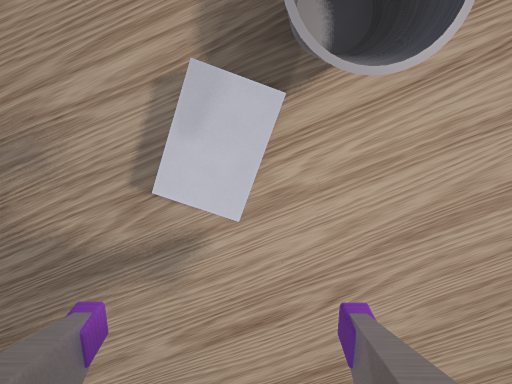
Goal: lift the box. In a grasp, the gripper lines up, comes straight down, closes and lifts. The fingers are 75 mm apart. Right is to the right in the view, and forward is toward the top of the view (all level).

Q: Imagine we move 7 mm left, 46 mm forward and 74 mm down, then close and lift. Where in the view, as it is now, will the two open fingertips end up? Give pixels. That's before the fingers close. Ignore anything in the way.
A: [140, 142] and [295, 143]

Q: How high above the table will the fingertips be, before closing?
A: 63 mm

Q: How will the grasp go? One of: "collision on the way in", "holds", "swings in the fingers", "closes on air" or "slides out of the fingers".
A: closes on air
